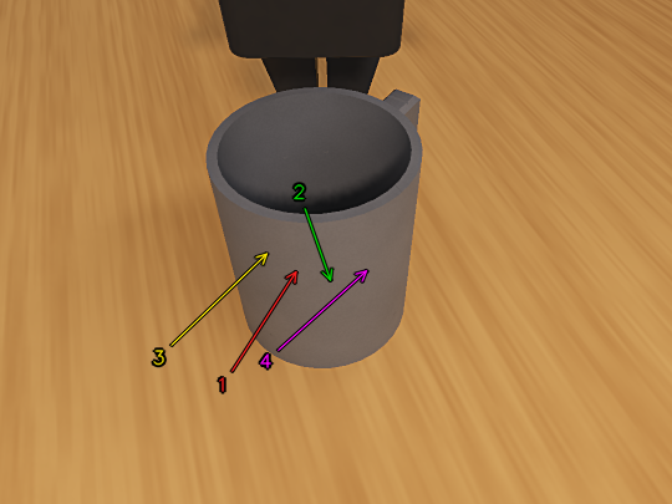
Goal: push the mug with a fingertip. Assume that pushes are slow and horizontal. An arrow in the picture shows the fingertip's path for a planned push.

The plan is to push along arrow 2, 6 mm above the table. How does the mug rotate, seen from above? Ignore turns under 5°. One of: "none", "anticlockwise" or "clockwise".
none
